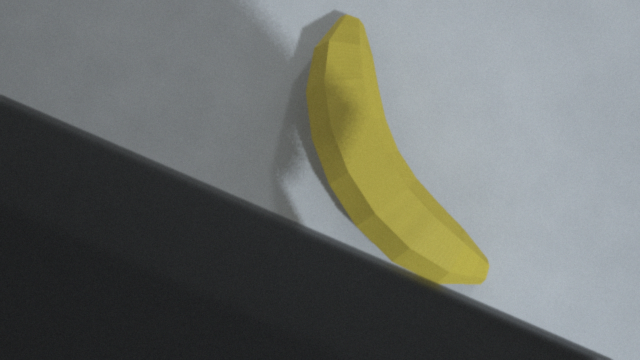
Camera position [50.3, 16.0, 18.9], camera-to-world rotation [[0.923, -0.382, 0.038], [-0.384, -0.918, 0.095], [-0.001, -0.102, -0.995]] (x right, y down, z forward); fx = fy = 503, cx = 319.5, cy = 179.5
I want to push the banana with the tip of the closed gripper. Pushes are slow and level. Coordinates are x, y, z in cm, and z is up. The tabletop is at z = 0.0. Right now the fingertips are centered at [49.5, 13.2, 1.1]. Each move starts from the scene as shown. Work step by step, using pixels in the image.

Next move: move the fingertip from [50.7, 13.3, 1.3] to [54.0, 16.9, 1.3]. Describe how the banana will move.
Center of mass: [376, 161]
Path: [363, 299] to [408, 167]
Looking along the push, its line passes 1.1 cm right of the center of mass.
Pushing on the right turns it counterclockwise.
Answer: It slides, and turns counterclockwise by about 25° (seen from above).

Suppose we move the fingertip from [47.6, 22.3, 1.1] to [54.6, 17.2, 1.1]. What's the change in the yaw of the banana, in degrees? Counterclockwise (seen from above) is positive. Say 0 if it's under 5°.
Center of mass: [376, 161]
Path: [186, 99] to [418, 154]
Looking along the push, its line passes 0.6 cm left of the center of mass.
Pushing on the left turns it clockwise.
Answer: -29

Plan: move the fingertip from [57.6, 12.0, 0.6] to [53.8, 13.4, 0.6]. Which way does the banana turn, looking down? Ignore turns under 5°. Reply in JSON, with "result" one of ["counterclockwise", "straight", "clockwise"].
Center of mass: [376, 161]
Path: [550, 254] to [437, 259]
Looking along the push, its line passes 3.6 cm left of the center of mass.
Pushing on the left turns it clockwise.
Answer: {"result": "clockwise"}
